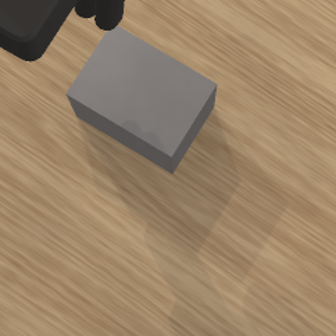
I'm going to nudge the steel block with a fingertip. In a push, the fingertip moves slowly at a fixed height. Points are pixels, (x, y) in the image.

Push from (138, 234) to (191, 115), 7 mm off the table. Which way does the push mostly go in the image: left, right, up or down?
up

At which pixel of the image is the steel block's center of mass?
(143, 100)

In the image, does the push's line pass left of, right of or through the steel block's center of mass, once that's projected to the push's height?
Right of it

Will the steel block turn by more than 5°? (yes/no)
yes
